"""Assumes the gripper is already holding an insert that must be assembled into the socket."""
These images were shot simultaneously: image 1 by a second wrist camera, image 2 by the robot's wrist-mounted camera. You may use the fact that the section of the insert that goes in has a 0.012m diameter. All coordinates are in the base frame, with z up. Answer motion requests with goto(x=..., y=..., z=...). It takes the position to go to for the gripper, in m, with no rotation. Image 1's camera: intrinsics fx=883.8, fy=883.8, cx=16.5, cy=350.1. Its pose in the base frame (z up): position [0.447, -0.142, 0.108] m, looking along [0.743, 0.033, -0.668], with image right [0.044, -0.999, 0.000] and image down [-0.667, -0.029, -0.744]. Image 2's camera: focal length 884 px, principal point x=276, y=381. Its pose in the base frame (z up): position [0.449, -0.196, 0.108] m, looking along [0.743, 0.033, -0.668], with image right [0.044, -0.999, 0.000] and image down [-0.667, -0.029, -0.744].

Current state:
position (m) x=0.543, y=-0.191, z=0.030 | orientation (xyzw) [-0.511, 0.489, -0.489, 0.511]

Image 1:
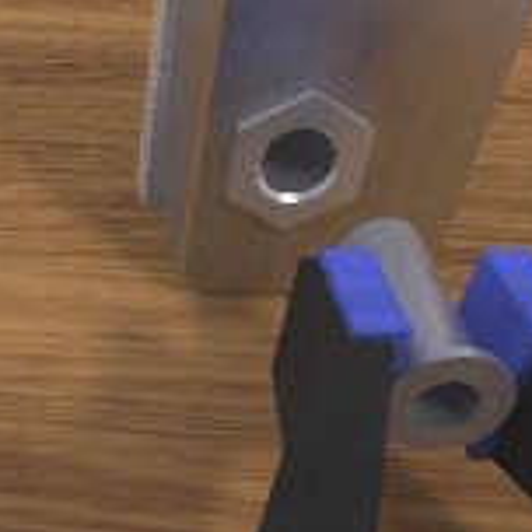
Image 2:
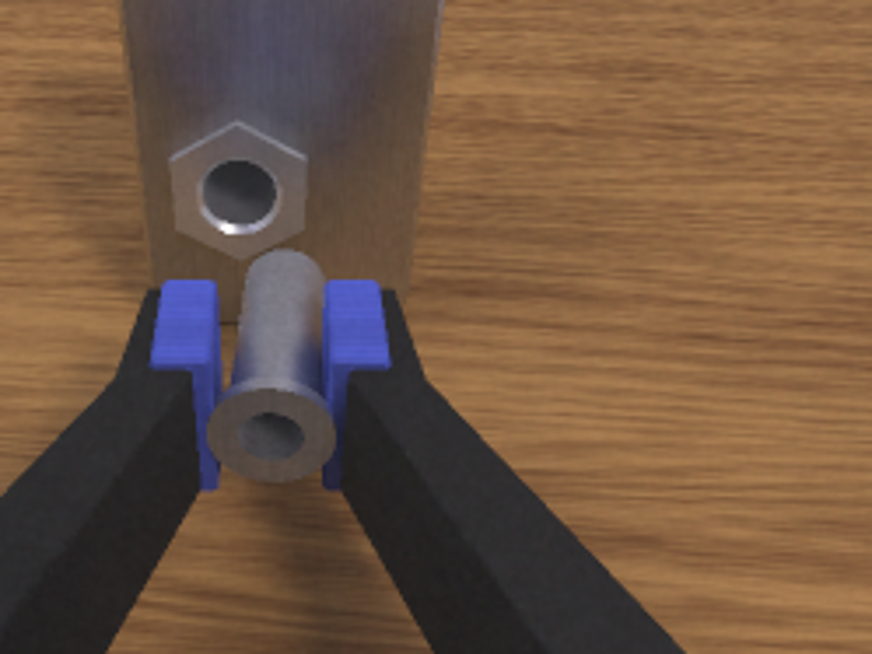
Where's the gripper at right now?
x=0.543, y=-0.191, z=0.030
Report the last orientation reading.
[-0.511, 0.489, -0.489, 0.511]
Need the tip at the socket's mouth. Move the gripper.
goto(x=0.564, y=-0.182, z=0.033)
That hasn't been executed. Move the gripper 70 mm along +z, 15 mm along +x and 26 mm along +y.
goto(x=0.558, y=-0.165, z=0.100)
